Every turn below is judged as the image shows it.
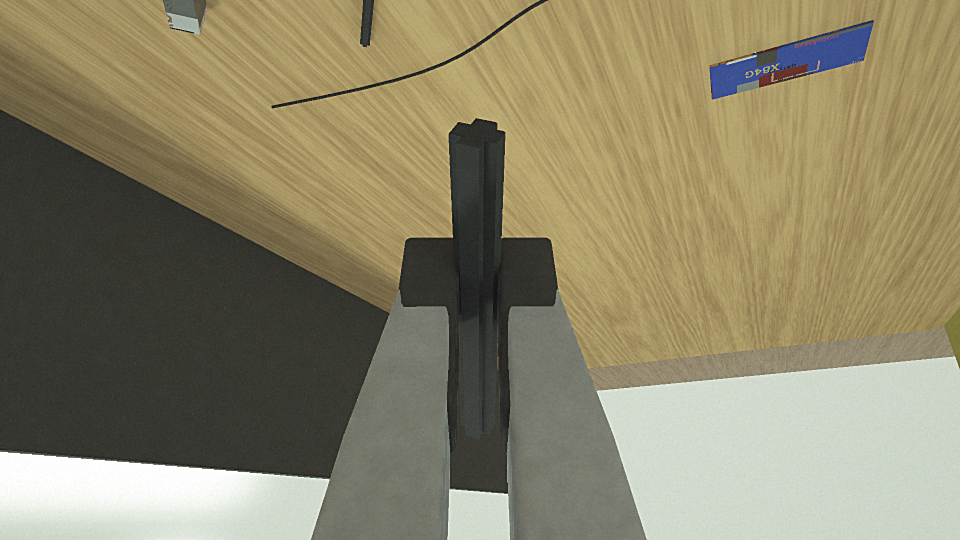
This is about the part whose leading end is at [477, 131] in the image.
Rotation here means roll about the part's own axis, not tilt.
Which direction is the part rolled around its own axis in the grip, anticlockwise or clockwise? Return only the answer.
clockwise
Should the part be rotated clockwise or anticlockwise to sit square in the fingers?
anticlockwise
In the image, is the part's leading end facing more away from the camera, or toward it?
toward
